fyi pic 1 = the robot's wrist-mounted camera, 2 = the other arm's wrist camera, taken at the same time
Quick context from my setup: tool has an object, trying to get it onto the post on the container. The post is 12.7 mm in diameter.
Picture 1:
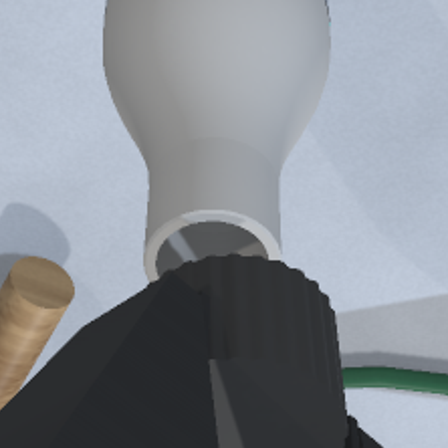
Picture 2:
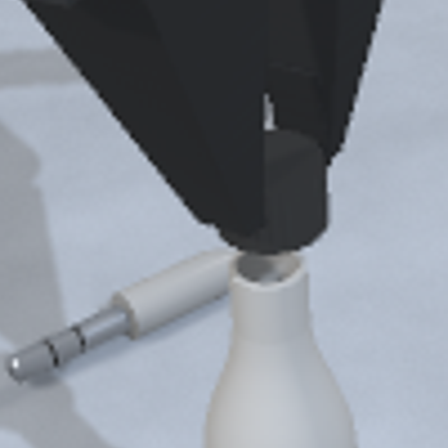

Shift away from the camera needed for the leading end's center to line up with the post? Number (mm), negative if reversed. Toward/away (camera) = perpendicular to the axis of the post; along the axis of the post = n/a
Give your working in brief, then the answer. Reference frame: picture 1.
Picture 1: leading end at [231, 330], post at [212, 264]
Picture 2: leading end at [272, 220], post at [267, 264]
Let g be the gap along the axis, d the offset away from picture 1's camera, and s the offset to the right in picture 1
s ≈ 1.7 mm
In picture 1 it looks 5.6 mm out along the axis: 0.68 g + 0.74 d - 0.01 s = 5.6
In picture 2 it looks 6.7 mm out along the axis: 0.83 g - 0.14 d - 0.55 s = 6.7
Solving: g = 9.1 mm, d = -0.7 mm
Answer: 0.7
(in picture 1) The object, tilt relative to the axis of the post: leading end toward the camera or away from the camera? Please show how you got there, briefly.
If it were straight, the object would be seen about 45° from end-on
It's seen about 47° from end-on
Its rear end leans 47 - 45 = 2° away from the camera, so its leading end points toward the camera
Answer: Toward
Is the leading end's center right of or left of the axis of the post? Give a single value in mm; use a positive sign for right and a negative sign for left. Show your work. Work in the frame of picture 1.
Leading end at [231, 330], post at [212, 264]
Gap along the axis ≈ 9.1 mm
Pushed straight on, it lands at [231, 257]
Its miss has a component of 19.0 px right
Scale that way ≈ 10.91 px/mm
Offset = 19.0 / 10.91 = 1.7 mm
Answer: 1.7
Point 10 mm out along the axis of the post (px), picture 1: [210, 344]
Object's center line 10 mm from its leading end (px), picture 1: [234, 423]
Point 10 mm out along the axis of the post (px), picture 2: [263, 211]
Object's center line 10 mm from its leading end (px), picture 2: [267, 167]
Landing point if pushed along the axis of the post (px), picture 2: [275, 269]
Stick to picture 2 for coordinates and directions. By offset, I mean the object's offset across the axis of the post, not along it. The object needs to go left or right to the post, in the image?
Left
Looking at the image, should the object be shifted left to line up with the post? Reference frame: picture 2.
Yes
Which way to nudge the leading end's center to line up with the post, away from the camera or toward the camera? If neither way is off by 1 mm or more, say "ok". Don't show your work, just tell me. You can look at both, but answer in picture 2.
Away
